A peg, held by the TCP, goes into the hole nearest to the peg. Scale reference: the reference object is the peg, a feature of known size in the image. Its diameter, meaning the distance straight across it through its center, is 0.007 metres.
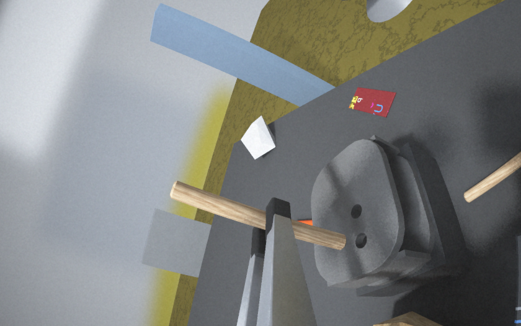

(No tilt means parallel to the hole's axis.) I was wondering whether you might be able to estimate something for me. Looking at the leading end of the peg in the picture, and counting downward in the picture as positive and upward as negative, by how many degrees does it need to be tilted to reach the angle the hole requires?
-2°
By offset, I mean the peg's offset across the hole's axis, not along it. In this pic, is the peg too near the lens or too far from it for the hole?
Too near
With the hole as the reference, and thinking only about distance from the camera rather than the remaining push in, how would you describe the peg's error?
Closer to the camera than the target
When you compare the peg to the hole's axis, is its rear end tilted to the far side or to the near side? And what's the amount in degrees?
10° to the far side
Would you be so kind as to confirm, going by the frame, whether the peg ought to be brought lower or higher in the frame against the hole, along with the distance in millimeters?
Higher, 2.5 mm
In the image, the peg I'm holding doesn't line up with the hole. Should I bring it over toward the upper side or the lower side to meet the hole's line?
upper
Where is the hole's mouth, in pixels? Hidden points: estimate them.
(361, 240)
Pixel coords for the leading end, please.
(342, 242)
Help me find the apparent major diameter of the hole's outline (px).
16
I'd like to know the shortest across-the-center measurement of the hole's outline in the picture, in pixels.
11
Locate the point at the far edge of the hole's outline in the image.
(355, 239)
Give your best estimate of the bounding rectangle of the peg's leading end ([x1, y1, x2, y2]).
[339, 236, 346, 248]
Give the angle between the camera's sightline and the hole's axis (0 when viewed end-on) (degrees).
45
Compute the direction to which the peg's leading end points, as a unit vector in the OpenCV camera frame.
[0.91, 0.35, 0.21]
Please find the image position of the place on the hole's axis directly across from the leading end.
(339, 236)
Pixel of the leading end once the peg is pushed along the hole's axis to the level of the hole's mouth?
(364, 246)
